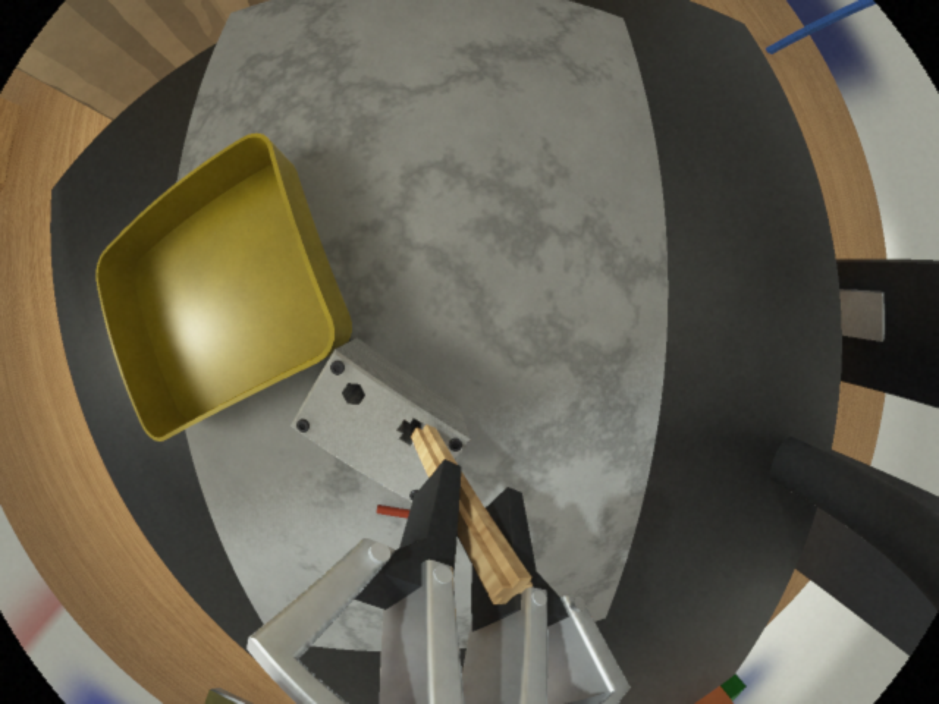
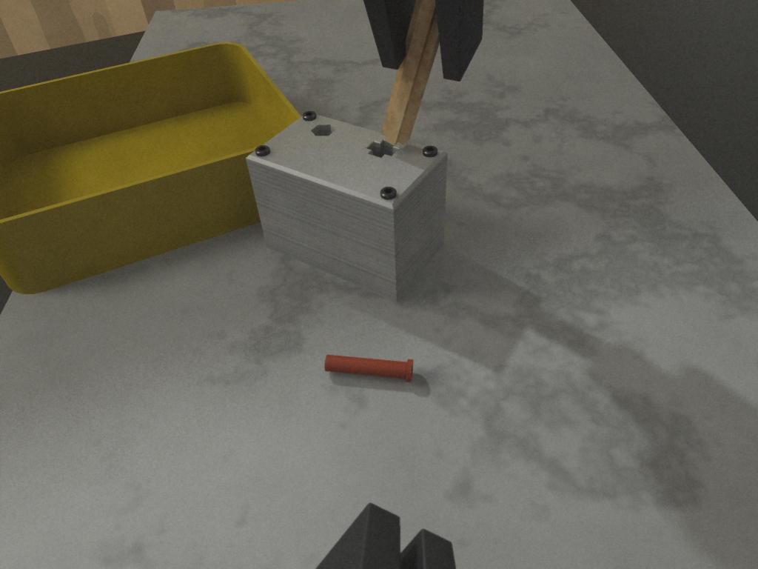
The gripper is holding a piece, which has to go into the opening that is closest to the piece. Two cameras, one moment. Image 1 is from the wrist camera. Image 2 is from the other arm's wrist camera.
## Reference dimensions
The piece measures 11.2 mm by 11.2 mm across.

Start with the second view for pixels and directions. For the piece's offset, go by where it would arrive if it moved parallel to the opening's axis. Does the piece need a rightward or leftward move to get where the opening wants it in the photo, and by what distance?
Leftward, 5.5 mm

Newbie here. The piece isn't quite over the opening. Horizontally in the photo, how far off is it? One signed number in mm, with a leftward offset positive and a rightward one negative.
-5.5 mm

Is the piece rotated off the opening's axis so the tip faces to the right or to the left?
left

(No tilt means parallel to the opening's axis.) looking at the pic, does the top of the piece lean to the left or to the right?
right

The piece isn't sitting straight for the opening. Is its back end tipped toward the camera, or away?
Toward

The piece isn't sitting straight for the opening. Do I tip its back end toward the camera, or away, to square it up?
Away

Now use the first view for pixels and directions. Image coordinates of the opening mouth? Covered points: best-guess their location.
[412, 432]

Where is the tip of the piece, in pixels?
[424, 435]

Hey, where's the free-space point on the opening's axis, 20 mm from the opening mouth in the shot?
[411, 450]

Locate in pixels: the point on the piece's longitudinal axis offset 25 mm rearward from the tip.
[441, 468]

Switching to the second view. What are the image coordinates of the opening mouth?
[382, 148]

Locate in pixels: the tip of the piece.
[395, 137]

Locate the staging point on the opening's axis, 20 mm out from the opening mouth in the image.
[380, 105]

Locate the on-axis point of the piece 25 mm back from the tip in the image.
[409, 87]

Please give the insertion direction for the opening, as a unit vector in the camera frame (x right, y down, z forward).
[0.04, 0.70, 0.71]

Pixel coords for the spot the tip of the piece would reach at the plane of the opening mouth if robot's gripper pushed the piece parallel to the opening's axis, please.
[395, 147]

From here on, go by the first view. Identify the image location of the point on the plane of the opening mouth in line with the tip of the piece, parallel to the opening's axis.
[424, 431]

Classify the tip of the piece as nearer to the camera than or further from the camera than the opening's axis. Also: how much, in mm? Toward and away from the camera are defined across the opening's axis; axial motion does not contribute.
nearer, 0.5 mm
